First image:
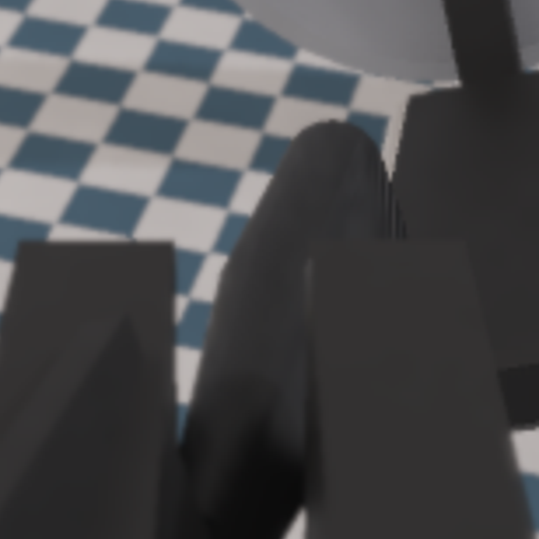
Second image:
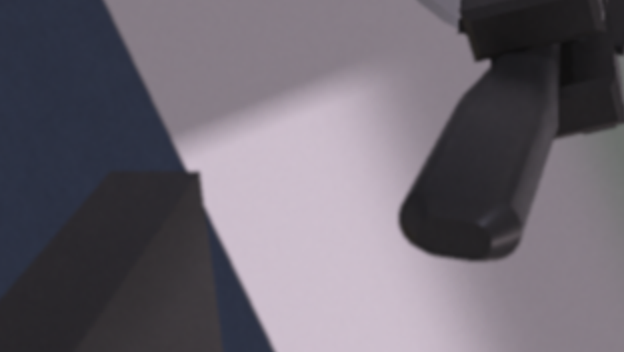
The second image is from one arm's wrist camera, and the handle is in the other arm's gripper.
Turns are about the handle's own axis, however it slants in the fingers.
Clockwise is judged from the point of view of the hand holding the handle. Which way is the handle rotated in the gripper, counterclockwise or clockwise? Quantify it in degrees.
Counterclockwise, 19°

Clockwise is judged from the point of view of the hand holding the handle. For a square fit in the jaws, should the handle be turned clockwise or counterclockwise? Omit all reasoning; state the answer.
Clockwise

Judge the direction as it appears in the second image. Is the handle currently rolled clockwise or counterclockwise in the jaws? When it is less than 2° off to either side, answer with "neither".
Clockwise
